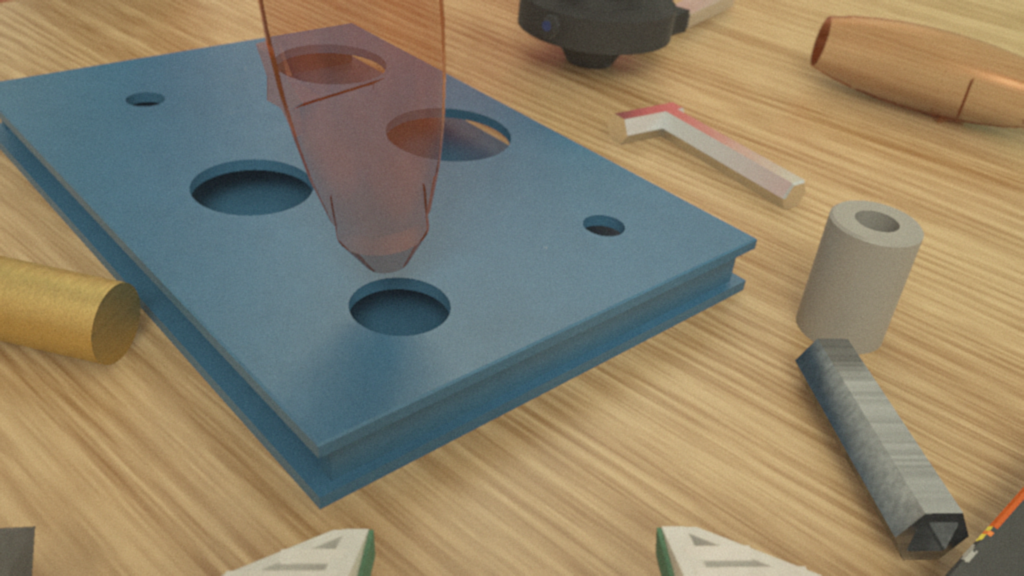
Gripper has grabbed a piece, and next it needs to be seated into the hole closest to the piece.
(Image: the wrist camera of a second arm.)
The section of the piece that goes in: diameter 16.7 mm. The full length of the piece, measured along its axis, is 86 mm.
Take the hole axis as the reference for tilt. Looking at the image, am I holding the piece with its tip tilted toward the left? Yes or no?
No

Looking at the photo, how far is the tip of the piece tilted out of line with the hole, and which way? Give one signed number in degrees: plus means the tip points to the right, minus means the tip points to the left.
7°

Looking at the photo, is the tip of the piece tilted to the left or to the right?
To the right.

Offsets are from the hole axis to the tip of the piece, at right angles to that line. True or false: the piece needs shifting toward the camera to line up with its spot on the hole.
True

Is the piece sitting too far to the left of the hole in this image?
Yes

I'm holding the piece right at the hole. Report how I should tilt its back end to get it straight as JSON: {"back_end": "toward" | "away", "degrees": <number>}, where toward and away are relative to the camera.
{"back_end": "away", "degrees": 2}

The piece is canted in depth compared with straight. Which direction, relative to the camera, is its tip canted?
Away from the camera

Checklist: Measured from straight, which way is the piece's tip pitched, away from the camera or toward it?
The tip is pitched 2° away from the camera.
